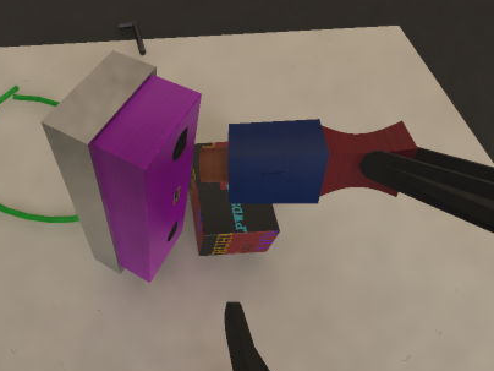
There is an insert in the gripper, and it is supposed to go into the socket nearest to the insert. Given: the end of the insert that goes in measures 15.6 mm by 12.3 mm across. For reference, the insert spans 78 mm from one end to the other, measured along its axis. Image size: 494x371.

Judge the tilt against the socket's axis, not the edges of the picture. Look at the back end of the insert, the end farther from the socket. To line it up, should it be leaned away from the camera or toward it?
Toward it
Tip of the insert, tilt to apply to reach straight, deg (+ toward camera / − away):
-6°
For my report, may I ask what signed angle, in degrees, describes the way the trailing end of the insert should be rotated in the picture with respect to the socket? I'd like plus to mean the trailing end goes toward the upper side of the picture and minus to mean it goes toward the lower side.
-26°
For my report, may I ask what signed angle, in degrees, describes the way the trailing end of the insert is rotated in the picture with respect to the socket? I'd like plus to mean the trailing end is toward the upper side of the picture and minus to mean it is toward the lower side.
+26°
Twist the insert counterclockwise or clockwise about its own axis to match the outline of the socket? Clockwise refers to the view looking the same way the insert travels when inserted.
counterclockwise
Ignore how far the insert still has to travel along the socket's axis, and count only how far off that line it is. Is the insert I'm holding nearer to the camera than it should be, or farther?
It's nearer than it should be.
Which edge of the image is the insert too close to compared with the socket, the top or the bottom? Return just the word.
bottom
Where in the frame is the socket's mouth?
[181, 144]
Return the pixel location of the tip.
[200, 165]
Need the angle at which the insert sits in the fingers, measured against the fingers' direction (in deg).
32°
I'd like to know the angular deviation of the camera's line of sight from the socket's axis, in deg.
75°
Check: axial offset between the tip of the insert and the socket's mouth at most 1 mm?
no
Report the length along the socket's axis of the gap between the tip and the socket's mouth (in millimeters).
13.3 mm
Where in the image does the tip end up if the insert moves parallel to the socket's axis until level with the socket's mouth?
[175, 153]
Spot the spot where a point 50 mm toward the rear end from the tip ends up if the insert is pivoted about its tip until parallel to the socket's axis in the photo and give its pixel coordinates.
[310, 214]
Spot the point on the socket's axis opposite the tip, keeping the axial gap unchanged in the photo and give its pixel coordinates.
[207, 155]
